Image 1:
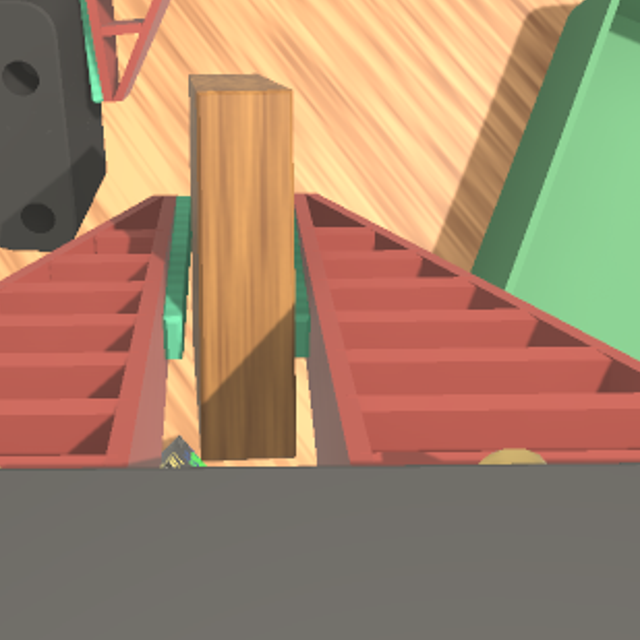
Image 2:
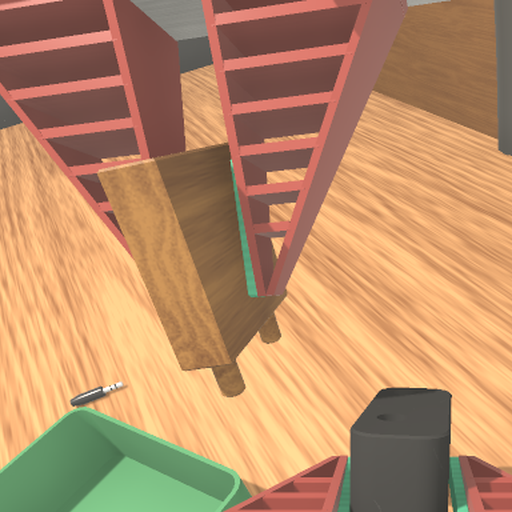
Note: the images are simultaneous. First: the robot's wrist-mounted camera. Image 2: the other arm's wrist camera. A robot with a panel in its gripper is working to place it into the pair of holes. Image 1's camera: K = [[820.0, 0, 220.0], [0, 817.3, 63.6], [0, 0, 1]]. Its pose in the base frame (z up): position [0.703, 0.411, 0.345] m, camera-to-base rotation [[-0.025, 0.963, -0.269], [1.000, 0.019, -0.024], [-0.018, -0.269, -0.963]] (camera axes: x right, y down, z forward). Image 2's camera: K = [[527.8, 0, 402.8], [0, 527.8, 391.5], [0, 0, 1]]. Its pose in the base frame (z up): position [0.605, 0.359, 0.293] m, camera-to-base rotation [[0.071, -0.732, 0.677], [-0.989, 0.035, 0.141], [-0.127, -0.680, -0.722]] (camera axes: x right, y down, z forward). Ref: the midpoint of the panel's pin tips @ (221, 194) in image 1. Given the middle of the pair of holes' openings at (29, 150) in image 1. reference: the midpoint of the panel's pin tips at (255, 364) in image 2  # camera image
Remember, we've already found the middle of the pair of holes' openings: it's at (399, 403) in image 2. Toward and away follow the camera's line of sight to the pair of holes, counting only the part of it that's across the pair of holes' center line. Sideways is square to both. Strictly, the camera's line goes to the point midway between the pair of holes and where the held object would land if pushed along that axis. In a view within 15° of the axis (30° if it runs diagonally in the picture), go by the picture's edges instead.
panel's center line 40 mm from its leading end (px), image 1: (243, 266)
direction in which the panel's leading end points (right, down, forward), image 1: [-0.06, -0.04, 1.00]
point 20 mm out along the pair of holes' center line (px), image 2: (401, 309)
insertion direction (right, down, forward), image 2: [-0.02, 0.98, 0.18]
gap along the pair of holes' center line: 7.1 mm
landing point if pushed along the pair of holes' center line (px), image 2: (256, 394)
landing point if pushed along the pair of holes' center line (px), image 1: (225, 172)
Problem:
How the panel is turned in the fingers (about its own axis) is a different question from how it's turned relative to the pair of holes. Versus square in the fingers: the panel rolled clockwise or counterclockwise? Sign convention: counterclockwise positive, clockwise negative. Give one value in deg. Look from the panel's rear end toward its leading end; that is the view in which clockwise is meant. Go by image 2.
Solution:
0
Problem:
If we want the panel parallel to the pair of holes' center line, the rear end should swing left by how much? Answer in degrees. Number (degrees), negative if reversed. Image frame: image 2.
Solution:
-14
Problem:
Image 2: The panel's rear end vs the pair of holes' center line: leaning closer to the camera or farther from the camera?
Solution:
closer
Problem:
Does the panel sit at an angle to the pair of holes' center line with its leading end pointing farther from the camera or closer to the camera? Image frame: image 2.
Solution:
farther
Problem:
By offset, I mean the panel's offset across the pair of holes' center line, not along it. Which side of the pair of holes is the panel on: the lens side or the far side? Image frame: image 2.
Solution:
the far side
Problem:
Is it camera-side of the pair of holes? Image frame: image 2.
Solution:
No.
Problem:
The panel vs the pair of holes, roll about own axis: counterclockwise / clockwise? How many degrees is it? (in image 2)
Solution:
0 deg
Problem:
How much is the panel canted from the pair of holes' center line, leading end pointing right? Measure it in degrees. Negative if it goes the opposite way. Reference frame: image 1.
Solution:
-1
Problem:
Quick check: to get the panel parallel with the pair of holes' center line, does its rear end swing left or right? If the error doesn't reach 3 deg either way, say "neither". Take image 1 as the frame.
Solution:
neither
